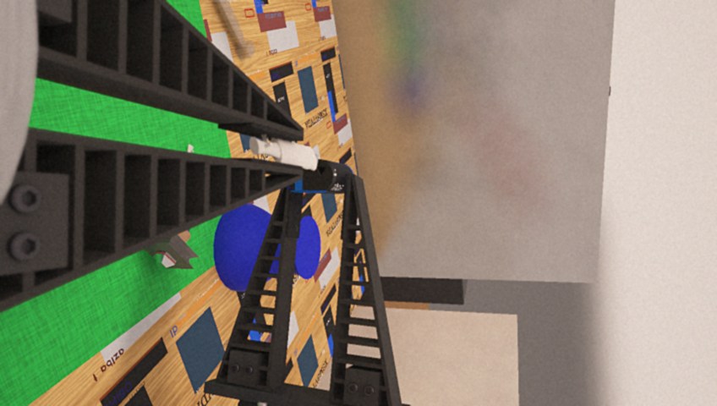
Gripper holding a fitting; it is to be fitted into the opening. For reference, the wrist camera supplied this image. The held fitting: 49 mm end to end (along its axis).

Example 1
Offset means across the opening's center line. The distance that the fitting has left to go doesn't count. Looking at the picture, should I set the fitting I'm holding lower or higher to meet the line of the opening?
lower

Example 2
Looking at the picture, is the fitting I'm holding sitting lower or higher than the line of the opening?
higher

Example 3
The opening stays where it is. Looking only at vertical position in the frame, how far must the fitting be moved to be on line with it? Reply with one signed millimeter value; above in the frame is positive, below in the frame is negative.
-4.2 mm

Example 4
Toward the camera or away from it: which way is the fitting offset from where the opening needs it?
Toward
